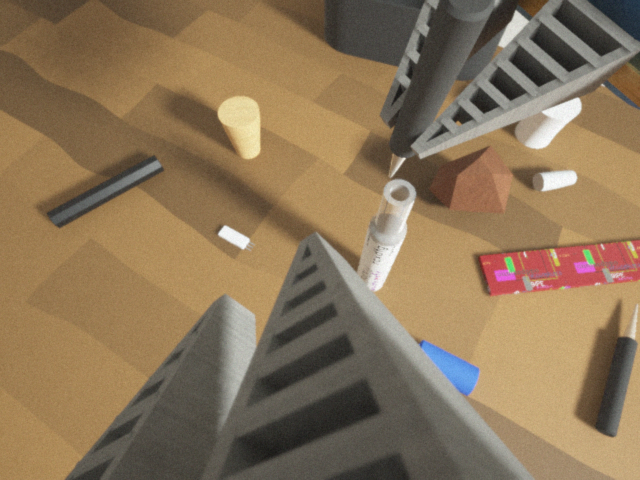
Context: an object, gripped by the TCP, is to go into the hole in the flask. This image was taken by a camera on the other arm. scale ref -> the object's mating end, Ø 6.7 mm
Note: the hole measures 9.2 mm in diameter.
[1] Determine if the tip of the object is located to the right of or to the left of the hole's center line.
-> Left
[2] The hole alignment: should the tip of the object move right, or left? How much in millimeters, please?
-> 6.5 mm right
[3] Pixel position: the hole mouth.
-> [399, 192]
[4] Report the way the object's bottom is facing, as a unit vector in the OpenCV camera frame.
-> [0.00, 0.24, 0.97]
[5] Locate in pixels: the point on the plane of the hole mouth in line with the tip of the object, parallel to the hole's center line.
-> [386, 190]
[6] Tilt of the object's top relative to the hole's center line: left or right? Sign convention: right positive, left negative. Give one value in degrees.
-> 4
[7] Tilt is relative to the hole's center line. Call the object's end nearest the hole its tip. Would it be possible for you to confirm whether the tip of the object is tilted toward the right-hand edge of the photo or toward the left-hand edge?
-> It is tilted toward the left-hand edge.
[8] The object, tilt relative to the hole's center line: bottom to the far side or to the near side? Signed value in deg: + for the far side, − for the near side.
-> 11
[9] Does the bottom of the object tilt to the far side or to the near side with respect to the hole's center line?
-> Far side
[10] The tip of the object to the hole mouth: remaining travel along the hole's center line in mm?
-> 11.7 mm
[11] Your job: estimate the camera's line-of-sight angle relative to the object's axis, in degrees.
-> 25
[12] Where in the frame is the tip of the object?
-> [390, 176]
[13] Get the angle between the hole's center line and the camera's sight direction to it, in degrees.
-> 34
